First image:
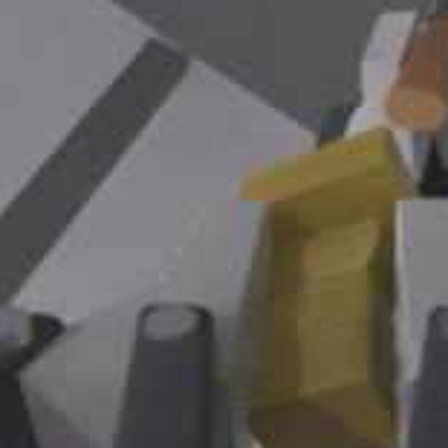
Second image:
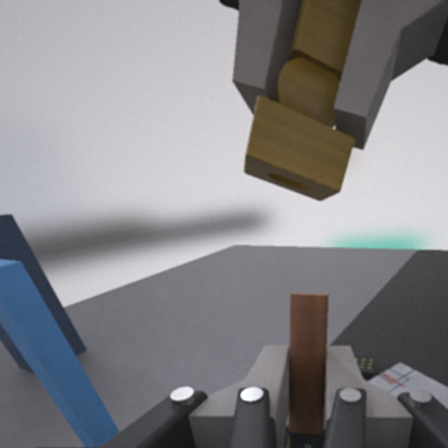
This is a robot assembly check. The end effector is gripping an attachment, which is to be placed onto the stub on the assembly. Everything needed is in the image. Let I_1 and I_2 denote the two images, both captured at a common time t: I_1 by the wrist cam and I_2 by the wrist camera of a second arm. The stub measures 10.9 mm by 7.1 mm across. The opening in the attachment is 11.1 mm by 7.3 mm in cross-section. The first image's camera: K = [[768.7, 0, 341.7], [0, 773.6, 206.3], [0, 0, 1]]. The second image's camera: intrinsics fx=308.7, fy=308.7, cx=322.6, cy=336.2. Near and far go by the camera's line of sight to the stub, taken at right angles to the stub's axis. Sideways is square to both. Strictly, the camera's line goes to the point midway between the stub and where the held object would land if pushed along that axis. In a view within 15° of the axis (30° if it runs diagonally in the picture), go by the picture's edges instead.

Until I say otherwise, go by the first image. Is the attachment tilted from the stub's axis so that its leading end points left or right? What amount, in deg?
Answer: left, 12 degrees
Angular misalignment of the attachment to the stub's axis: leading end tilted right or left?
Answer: left
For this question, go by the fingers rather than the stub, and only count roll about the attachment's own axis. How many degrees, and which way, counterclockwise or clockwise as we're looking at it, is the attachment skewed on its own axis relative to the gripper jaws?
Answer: 21 degrees counterclockwise
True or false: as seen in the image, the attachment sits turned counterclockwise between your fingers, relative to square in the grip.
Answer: True
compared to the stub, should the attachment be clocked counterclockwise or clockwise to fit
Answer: clockwise
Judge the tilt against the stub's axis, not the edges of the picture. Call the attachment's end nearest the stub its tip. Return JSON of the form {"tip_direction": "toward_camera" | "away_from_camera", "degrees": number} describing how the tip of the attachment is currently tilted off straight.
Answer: {"tip_direction": "away_from_camera", "degrees": 7}
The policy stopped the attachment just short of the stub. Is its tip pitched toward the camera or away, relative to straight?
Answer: Its tip is pitched away from the camera.
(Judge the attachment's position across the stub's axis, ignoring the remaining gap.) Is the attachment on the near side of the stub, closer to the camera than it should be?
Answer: No
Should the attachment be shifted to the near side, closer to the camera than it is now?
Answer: Yes
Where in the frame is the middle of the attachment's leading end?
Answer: [338, 205]
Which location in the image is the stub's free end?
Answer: [413, 109]
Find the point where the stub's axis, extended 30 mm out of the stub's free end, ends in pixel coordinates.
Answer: [370, 194]
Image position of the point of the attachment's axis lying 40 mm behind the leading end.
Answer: [324, 407]
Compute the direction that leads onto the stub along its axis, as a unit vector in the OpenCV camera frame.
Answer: [0.27, -0.49, 0.83]
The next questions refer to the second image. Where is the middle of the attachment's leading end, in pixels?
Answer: [289, 182]
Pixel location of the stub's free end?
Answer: [309, 293]
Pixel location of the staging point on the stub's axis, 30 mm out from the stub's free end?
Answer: [312, 177]
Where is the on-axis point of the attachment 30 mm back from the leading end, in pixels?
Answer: [322, 47]
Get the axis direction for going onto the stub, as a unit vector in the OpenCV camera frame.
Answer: [-0.03, 0.98, 0.20]
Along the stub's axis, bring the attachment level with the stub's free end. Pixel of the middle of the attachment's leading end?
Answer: [288, 294]
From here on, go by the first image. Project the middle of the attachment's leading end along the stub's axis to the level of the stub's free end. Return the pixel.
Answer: [382, 126]
